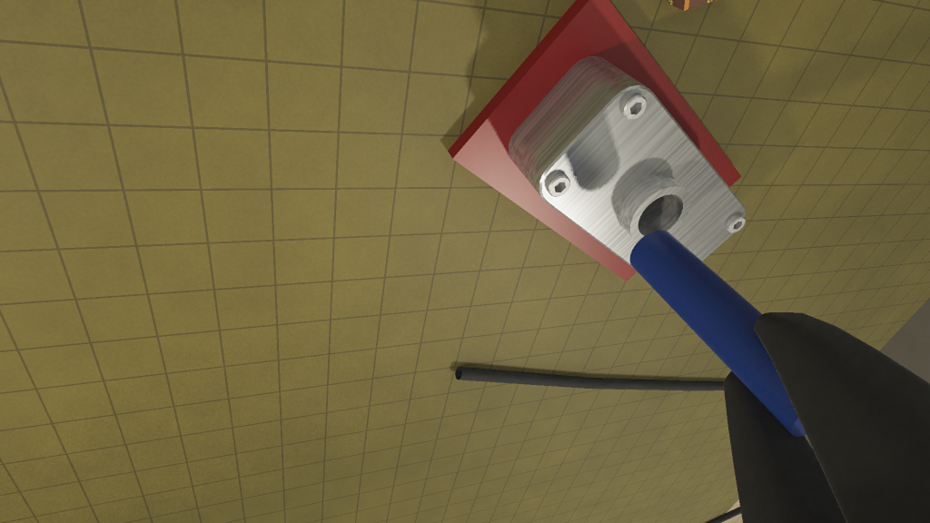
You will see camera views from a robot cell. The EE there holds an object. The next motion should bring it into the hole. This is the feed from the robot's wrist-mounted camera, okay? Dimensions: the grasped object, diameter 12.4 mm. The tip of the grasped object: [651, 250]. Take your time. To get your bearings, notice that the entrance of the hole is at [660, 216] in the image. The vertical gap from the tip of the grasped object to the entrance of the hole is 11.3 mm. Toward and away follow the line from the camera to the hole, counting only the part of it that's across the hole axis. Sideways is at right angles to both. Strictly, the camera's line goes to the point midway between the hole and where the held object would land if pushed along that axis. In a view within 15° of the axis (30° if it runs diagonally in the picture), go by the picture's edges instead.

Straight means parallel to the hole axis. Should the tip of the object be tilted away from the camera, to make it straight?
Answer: No

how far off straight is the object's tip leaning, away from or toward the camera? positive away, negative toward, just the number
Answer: +2°
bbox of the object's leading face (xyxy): [629, 230, 672, 270]
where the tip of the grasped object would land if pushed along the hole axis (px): [627, 225]

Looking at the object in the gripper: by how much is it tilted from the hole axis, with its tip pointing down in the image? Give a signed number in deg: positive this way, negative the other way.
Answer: 2

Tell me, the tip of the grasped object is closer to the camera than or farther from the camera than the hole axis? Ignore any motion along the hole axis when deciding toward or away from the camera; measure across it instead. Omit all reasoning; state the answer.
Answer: closer

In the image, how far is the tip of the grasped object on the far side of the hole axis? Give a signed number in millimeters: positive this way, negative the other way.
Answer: -7
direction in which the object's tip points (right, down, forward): [-0.32, -0.58, 0.75]
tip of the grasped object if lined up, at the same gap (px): [686, 240]
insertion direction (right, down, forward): [-0.32, -0.61, 0.72]
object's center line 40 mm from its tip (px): [771, 366]
